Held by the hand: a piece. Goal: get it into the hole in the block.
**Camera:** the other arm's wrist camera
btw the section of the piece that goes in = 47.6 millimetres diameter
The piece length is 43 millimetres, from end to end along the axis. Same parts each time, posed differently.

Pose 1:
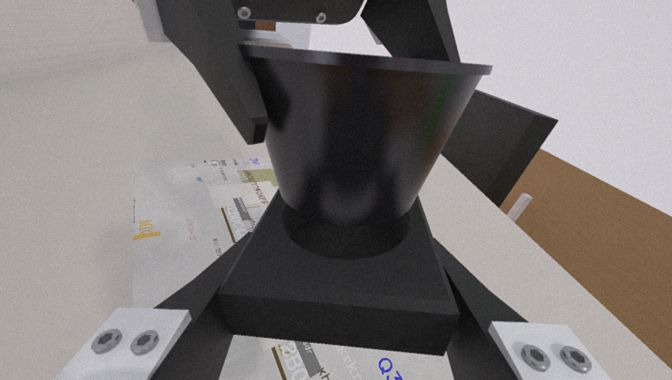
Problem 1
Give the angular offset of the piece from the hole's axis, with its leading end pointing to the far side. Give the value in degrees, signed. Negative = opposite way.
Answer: -2

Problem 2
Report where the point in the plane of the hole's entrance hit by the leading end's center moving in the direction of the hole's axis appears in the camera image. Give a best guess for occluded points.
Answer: (345, 216)

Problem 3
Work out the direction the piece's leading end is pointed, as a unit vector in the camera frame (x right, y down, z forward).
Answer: [-0.07, 0.88, 0.46]

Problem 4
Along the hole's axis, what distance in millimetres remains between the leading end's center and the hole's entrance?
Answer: 13.5 mm

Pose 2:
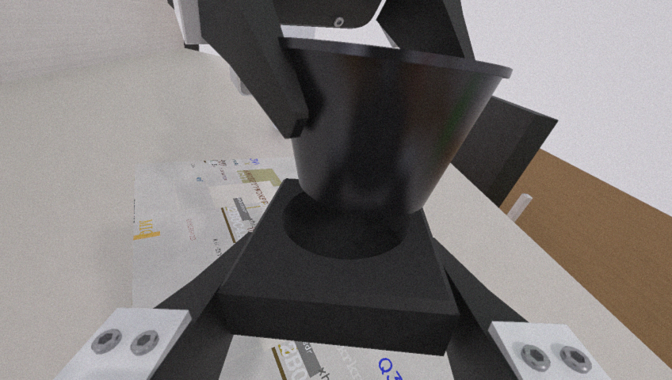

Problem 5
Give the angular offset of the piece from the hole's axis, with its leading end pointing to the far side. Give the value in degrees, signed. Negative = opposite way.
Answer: -4

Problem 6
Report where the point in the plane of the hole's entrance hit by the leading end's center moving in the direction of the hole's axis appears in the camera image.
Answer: (360, 211)

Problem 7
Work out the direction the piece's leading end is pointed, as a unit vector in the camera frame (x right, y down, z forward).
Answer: [-0.12, 0.89, 0.43]

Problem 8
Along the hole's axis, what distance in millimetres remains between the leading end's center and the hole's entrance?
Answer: 13.3 mm

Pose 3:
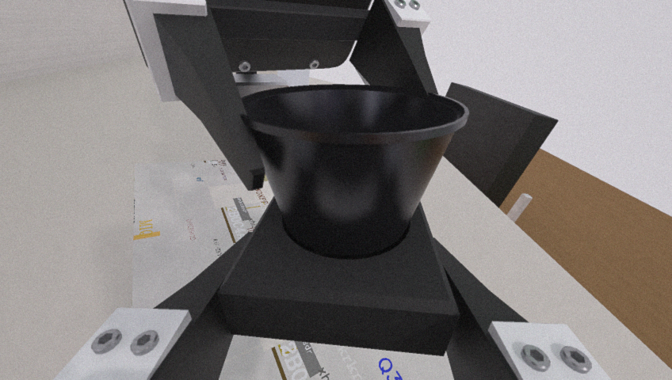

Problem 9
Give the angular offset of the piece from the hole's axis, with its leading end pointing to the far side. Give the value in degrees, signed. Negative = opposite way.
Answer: 0

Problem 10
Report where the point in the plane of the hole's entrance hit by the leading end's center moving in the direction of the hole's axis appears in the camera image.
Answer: (345, 213)

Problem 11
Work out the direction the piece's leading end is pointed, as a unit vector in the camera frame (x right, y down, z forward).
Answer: [-0.01, 0.87, 0.49]

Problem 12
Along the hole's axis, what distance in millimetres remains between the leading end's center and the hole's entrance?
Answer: 0.5 mm

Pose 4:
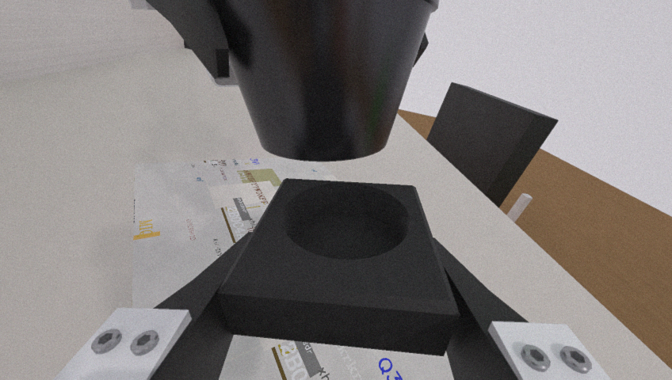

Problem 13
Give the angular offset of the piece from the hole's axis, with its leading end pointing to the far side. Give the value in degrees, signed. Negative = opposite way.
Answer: -2

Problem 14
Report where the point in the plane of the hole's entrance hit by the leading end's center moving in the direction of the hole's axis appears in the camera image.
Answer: (325, 197)

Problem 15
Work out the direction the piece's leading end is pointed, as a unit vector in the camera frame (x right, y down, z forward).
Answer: [-0.01, 0.89, 0.46]

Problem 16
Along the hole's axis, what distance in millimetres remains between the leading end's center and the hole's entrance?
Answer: 26.6 mm
